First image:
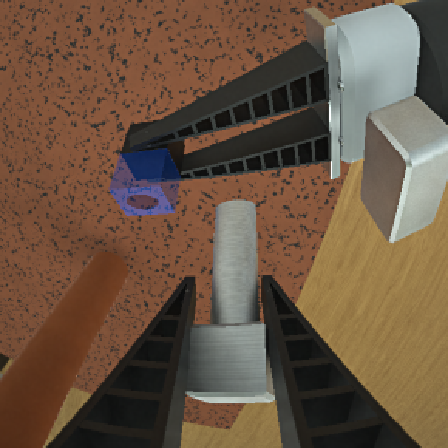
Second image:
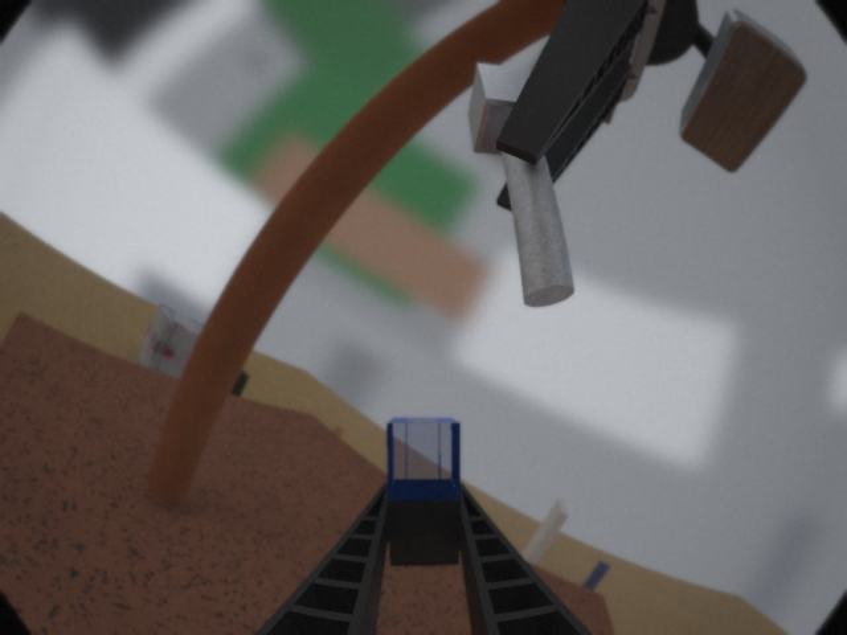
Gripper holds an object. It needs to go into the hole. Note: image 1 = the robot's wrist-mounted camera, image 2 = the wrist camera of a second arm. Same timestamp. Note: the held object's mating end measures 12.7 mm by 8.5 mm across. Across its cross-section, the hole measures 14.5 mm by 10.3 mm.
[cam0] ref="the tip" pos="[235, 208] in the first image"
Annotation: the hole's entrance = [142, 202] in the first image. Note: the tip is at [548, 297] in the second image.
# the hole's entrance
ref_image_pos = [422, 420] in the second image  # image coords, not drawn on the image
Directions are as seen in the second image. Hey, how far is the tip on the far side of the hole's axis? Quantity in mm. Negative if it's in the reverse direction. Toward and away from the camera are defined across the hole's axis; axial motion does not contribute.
-40.8
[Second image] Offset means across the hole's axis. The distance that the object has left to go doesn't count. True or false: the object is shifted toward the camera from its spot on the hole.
True
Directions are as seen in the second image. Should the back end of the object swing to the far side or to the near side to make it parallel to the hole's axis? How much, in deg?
0 degrees
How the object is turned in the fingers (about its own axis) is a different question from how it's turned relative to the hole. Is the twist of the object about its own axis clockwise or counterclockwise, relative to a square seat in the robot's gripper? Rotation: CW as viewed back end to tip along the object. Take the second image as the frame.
Counterclockwise
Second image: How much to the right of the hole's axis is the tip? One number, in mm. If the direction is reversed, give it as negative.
28.7
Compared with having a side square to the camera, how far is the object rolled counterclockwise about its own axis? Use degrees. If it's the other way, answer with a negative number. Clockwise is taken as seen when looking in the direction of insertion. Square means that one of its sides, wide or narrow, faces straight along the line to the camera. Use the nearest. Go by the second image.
26
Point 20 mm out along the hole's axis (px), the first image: [133, 241]
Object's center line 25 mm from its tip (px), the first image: [235, 280]
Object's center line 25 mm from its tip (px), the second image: [528, 183]
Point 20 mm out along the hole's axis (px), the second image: [422, 353]
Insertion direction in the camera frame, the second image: [0.01, 0.97, -0.25]
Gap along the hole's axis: 23.3 mm
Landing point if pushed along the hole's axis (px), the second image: [557, 432]
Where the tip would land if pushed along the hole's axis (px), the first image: [236, 155]
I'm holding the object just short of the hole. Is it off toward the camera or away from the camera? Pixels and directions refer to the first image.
It's off toward the camera.
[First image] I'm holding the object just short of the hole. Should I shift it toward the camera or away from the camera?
I should shift it away from the camera.
